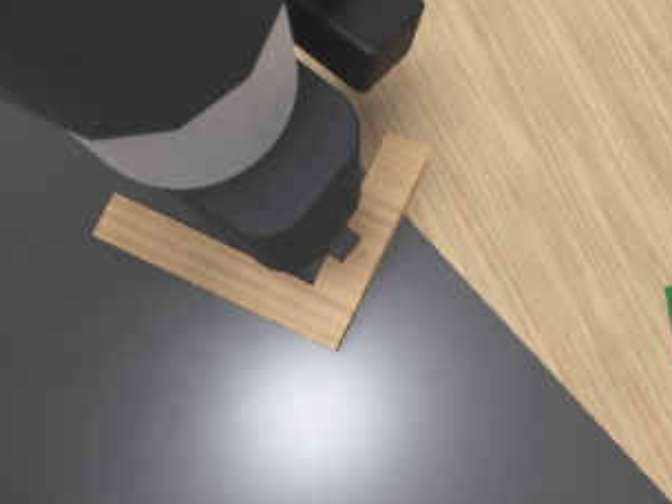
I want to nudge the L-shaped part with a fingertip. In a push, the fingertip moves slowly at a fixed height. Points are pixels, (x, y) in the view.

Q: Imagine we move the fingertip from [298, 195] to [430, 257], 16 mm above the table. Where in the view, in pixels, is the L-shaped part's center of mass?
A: [285, 254]

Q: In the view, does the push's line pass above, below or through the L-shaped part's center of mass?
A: Above it

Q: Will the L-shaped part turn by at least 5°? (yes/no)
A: yes
